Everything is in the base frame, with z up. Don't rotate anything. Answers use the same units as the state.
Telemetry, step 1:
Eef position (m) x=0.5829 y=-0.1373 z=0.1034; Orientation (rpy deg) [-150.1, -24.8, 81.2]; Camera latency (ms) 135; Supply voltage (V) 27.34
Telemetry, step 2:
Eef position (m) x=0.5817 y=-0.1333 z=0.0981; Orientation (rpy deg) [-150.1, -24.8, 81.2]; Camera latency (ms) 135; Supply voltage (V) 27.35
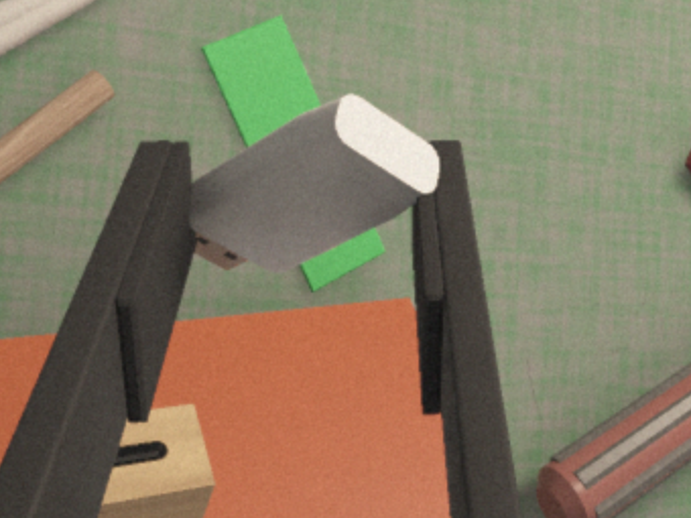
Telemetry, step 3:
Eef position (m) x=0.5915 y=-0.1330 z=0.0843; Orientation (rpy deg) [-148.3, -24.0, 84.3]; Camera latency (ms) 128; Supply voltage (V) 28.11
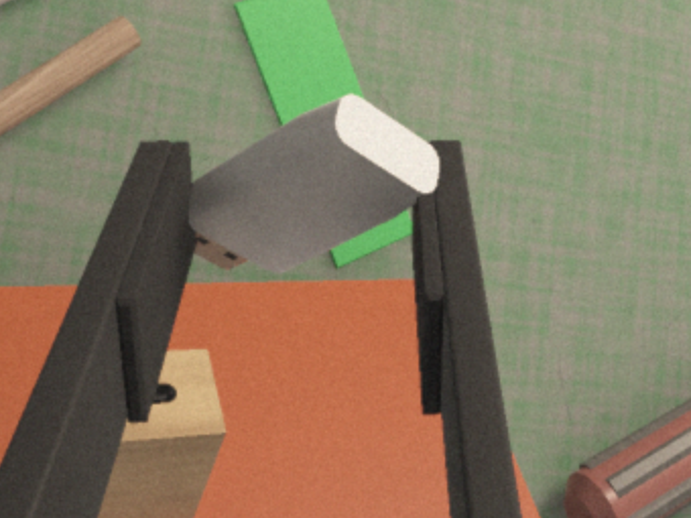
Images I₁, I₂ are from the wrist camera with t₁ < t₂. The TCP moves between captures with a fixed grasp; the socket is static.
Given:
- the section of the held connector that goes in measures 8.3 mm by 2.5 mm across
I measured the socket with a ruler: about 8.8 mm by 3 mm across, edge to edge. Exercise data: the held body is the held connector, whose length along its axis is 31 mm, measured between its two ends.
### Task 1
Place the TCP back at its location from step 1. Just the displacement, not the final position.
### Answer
x=-0.0086 y=-0.0043 z=0.0191
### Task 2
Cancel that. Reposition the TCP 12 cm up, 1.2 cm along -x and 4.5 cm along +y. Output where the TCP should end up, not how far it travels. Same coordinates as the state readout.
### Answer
x=0.5795 y=-0.0880 z=0.2043
